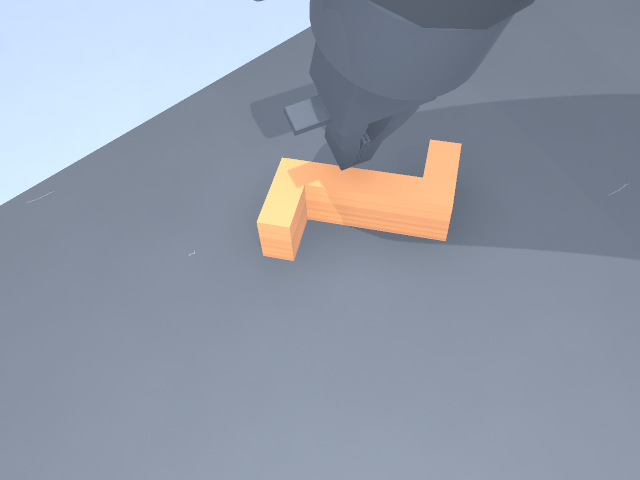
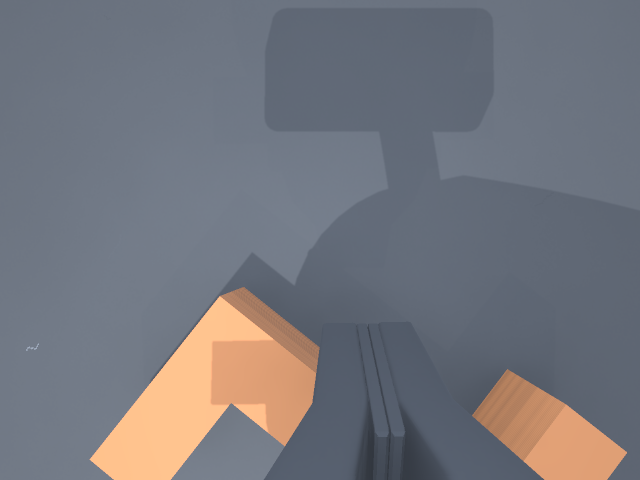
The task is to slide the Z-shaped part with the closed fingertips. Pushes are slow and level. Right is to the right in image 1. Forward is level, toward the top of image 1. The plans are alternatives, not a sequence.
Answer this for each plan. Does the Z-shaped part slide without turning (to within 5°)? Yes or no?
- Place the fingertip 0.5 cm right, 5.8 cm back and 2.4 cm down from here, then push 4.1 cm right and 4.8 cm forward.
No
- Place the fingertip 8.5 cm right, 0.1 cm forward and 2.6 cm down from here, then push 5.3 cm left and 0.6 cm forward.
No
